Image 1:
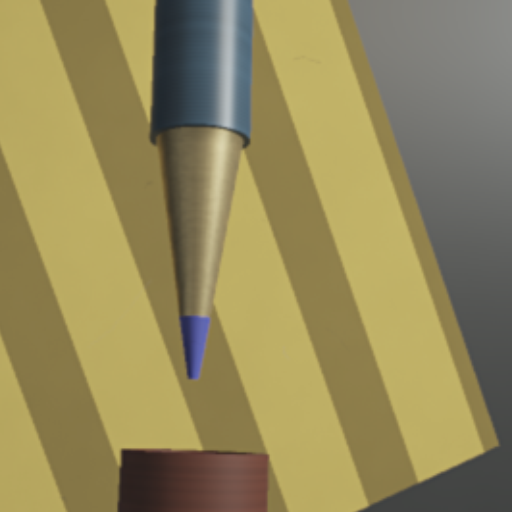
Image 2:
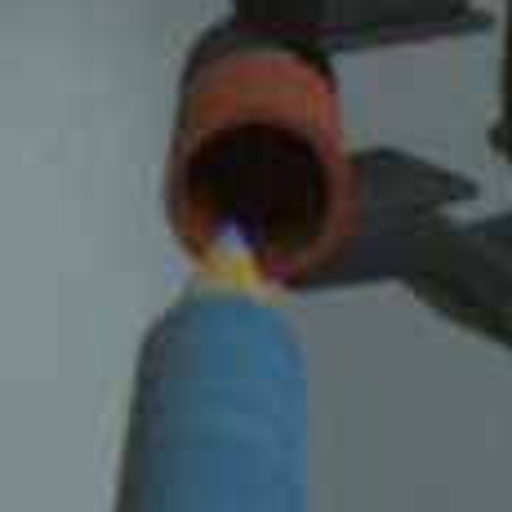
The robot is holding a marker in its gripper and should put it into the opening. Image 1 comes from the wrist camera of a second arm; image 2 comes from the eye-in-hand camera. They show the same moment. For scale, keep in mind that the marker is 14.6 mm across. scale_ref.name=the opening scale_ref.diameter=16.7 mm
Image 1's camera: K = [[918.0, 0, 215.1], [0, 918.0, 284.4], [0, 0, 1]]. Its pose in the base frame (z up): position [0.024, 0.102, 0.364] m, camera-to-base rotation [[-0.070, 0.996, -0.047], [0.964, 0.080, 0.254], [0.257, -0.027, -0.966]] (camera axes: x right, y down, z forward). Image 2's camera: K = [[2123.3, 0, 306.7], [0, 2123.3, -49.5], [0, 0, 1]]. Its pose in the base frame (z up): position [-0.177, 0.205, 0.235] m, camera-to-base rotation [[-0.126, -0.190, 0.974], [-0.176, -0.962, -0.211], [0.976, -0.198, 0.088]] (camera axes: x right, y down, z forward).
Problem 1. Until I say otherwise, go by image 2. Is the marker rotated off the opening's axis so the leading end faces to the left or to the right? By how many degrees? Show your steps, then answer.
Leading end at (229, 230)
50 mm back along its center line: (214, 451)
If it were straight, that would be at (215, 443)
The difference has a component of 0.6 px to the left
At about 12.5 px/mm, that's 0.6 / 12.5 = 0.0 mm
Its tail end leans asin(0.0 / 50) = 0° that way
Final answer: 0°
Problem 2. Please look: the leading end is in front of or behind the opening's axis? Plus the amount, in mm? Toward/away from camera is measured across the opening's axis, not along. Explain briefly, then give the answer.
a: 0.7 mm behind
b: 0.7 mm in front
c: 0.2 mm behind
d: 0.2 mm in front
Image 2: leading end at (229, 230), opening at (255, 194)
Image 1: leading end at (192, 379), opening at (195, 451)
Let g be the gap along the axis, d the offset away from image 2's camera, and s the offset to the right in image 2
s ≈ -2.6 mm
In image 2 it looks 3.7 mm out along the axis: 0.32 g + 0.95 d + 0.02 s = 3.7
In image 1 it looks 9.8 mm out along the axis: 1.0 g - 0.02 s = 9.8
Solving: g = 9.7 mm, d = 0.7 mm
Final answer: a
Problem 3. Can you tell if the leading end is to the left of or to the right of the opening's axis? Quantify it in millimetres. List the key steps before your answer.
Leading end at (229, 230), opening at (255, 194)
Gap along the axis ≈ 9.8 mm
Pushed straight in, it lands at (231, 199)
Its miss has a component of 24.0 px to the left
Scale that way ≈ 9.3 px/mm
Offset = 24.0 / 9.3 = 2.6 mm
Final answer: 2.6 mm left
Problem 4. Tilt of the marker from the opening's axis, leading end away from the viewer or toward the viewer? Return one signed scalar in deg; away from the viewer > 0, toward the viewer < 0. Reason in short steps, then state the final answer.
Leading end at (229, 230)
50 mm back along its center line: (214, 451)
If it were straight, that would be at (215, 443)
The difference has a component of 8.5 px away from the viewer
At about 11.59 px/mm, that's 8.5 / 11.59 = 0.7 mm
Its tail end leans asin(0.7 / 50) = 1° that way, so its leading end points toward the viewer
Final answer: -1
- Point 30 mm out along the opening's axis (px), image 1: (204, 233)
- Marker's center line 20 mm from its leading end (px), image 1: (197, 238)
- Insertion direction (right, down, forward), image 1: [-0.04, 0.99, -0.16]
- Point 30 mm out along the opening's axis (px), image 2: (252, 298)
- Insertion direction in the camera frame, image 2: [-0.01, -0.21, 0.98]
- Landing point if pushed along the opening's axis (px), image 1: (189, 450)
